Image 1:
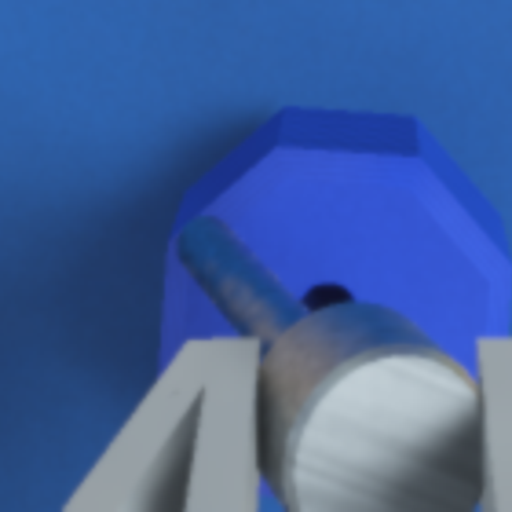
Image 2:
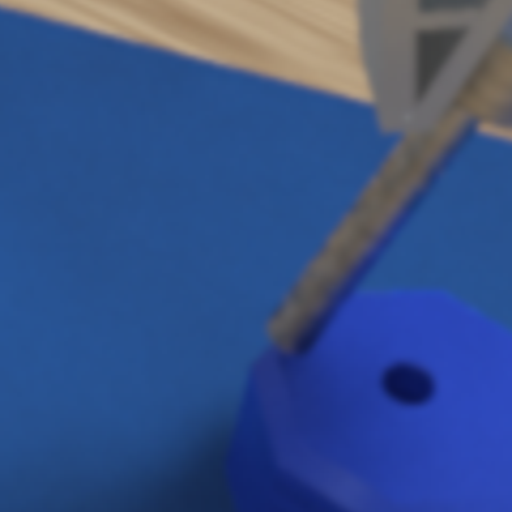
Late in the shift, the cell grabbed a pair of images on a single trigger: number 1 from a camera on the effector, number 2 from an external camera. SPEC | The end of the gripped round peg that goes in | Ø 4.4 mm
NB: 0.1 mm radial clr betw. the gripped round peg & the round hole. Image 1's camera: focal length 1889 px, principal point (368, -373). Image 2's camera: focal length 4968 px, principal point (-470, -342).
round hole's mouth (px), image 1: (327, 315)
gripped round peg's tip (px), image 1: (205, 244)
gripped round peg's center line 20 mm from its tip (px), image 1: (281, 332)
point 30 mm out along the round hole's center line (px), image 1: (316, 486)
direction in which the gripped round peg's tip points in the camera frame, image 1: [-0.33, 0.02, 0.94]
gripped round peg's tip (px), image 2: (288, 335)
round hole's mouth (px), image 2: (408, 382)
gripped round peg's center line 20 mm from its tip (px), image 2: (403, 181)
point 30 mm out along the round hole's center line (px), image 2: (478, 144)
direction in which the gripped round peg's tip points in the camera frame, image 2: [-0.40, 0.72, 0.57]
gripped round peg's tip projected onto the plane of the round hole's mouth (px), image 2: (286, 342)
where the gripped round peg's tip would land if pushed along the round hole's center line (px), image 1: (206, 241)
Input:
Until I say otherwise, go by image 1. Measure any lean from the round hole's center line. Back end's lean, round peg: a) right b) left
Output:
a
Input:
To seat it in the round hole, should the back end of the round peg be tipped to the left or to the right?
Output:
left
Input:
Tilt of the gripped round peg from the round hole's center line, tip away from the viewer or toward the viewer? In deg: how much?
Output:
away, 3 degrees
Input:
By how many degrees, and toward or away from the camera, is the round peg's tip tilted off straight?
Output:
3 degrees, away from the camera.
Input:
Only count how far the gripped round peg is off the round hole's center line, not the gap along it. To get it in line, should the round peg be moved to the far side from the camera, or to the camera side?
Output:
To the far side from the camera, 4.0 mm.
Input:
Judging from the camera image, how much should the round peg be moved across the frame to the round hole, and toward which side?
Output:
10.0 mm toward the right
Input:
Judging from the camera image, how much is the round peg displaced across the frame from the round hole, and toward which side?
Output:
10.0 mm toward the left
